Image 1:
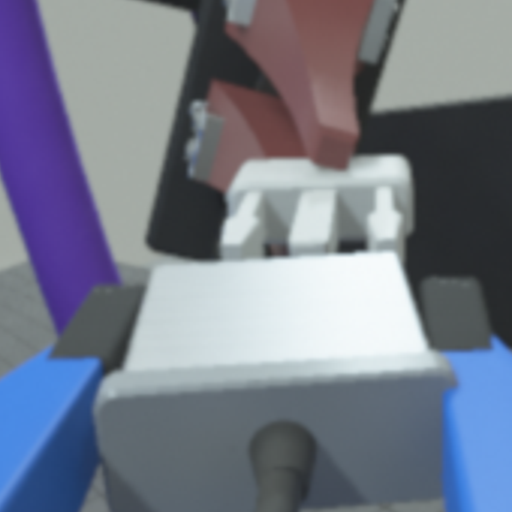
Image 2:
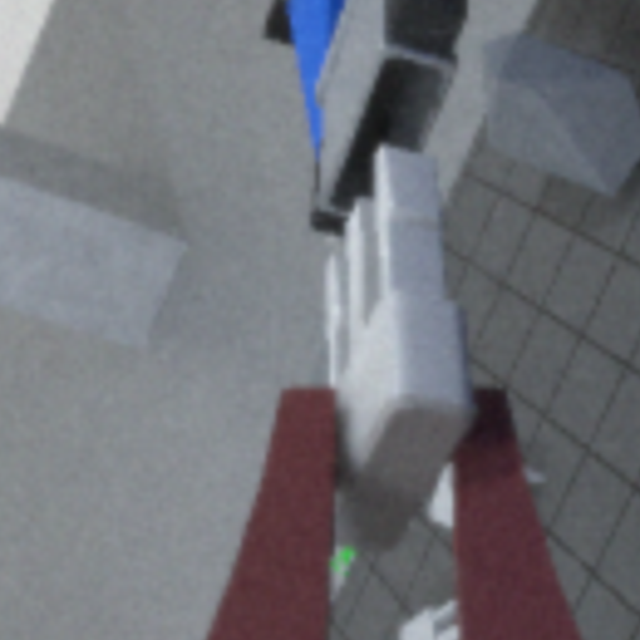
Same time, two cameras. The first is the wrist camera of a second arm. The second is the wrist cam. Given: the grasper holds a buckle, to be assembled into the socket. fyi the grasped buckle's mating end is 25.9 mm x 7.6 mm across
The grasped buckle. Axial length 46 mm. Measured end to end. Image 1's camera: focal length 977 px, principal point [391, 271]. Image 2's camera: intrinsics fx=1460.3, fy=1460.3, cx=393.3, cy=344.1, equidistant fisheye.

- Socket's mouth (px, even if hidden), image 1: [279, 301]
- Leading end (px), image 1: [310, 268]
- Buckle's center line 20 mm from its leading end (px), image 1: [318, 226]
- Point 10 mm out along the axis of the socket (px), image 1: [278, 270]
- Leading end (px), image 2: [380, 213]
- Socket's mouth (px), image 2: [385, 140]
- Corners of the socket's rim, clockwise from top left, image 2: [385, 52], [447, 70], [385, 221], [327, 206]
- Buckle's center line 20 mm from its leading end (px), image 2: [384, 321]
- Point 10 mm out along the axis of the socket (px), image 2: [385, 181]
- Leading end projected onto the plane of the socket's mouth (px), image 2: [380, 165]
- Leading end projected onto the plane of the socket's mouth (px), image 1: [313, 303]

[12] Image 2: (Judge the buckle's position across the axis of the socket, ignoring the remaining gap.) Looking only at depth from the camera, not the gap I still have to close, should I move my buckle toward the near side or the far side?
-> Toward the near side.

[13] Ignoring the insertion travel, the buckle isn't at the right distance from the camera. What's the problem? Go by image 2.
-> It's too far from the camera.

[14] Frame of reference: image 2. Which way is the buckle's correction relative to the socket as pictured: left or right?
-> Right

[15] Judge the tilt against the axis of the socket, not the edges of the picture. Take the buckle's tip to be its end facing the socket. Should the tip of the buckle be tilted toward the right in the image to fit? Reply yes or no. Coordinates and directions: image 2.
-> yes

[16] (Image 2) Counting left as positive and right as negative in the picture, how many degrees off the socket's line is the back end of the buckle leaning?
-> -2°

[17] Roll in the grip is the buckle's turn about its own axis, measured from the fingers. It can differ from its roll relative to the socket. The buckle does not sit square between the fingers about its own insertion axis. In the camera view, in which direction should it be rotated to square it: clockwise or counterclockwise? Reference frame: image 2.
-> Counterclockwise

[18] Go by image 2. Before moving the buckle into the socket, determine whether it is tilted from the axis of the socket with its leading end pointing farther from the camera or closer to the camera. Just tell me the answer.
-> Closer

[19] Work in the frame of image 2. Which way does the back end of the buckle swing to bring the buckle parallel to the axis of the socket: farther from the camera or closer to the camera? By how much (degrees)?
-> 6° closer

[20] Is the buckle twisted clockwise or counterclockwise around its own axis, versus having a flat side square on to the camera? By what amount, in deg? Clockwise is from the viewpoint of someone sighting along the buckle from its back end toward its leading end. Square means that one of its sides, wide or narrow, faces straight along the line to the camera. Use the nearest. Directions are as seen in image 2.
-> 21° clockwise

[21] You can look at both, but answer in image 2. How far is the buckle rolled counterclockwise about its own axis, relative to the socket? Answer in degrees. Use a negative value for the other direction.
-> -1

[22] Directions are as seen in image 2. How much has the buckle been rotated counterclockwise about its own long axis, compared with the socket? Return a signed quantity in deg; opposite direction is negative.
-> -1

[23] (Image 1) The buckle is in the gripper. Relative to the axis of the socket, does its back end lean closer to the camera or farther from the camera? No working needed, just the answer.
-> Farther

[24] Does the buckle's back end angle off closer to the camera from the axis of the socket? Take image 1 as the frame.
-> No
